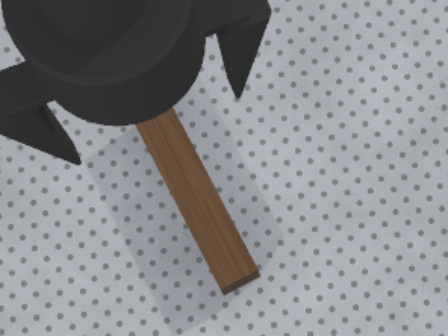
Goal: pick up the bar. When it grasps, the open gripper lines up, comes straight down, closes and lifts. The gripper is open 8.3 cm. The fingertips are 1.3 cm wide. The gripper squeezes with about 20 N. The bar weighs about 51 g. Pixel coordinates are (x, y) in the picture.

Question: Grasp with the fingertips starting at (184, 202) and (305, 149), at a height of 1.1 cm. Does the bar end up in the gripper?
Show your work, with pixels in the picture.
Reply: Way in: a finger hits the bar at (178, 189).
Answer: No.
